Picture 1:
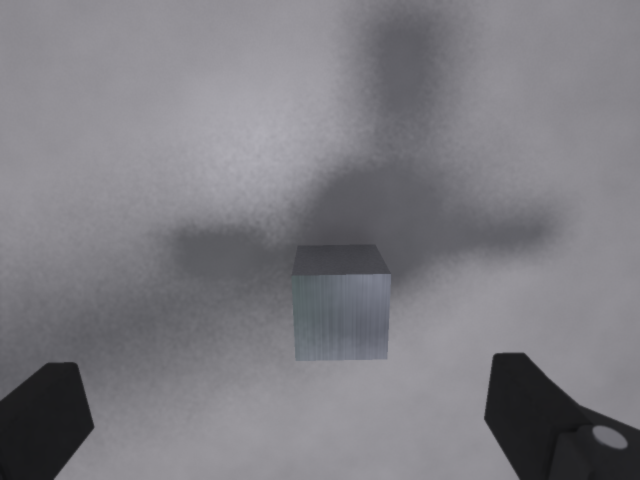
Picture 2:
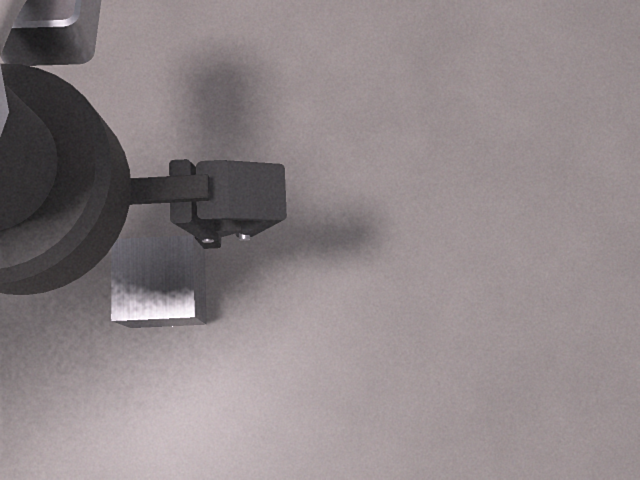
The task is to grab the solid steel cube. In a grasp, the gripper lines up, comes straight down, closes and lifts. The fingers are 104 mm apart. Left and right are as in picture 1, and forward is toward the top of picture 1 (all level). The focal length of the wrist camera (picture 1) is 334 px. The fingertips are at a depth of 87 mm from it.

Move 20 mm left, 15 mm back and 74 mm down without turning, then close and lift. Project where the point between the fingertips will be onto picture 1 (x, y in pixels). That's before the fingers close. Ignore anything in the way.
(261, 306)

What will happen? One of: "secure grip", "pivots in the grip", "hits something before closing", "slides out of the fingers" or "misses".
hits something before closing

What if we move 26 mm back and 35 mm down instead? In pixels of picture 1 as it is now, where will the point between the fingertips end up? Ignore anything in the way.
(297, 382)

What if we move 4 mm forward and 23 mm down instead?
(293, 331)

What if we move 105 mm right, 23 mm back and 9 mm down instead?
(634, 431)

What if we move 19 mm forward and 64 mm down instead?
(299, 247)

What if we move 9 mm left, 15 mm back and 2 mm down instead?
(257, 430)

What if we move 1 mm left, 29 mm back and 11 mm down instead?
(288, 441)

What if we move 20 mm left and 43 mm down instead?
(245, 310)

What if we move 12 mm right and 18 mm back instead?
(330, 445)
